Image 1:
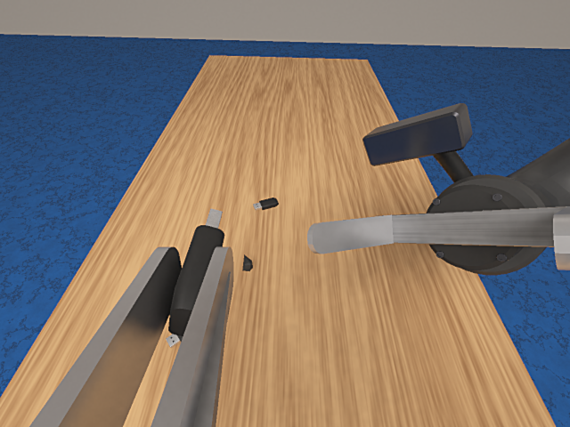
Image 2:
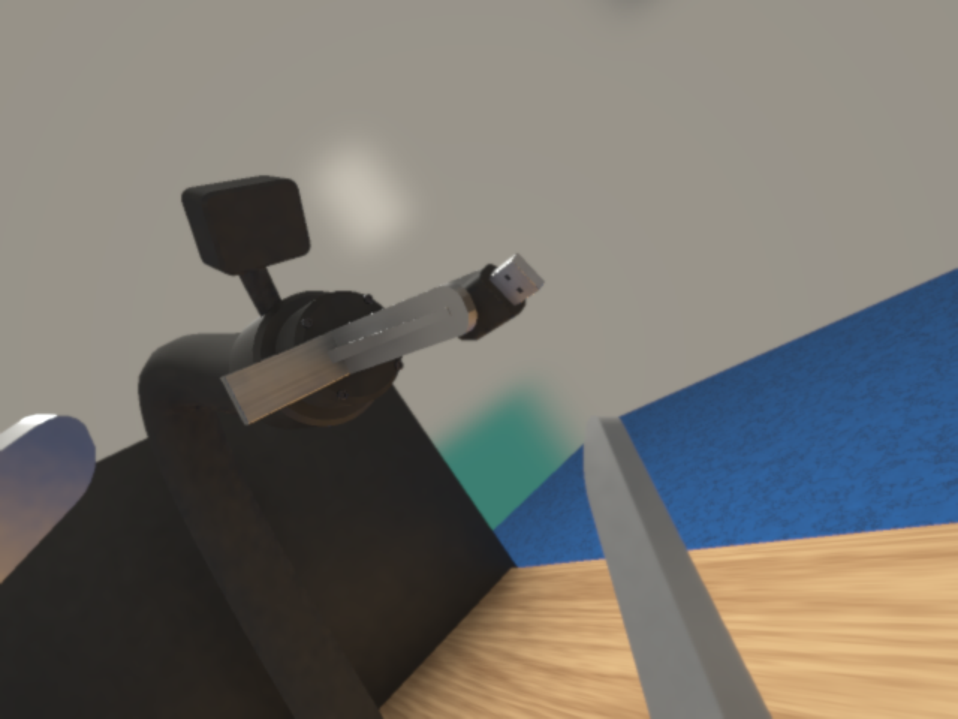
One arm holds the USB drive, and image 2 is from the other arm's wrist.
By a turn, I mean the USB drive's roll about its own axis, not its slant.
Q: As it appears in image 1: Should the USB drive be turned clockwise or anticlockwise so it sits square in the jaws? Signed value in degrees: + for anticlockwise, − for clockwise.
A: 20

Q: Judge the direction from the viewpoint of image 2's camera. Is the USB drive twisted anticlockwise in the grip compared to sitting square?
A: Yes
